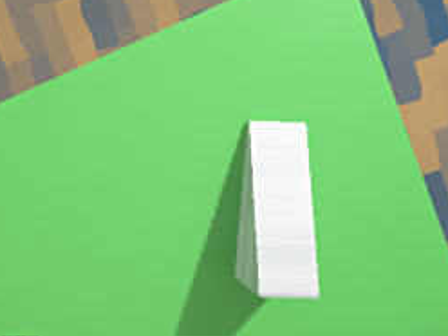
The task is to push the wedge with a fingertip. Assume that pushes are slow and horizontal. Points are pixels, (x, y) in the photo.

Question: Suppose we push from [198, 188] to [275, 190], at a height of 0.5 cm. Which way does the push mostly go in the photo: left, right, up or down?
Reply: right

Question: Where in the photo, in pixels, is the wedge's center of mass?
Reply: [275, 227]

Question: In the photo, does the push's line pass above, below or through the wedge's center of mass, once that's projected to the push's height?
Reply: Above it

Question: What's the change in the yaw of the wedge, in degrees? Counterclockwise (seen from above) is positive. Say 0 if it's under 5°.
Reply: -26
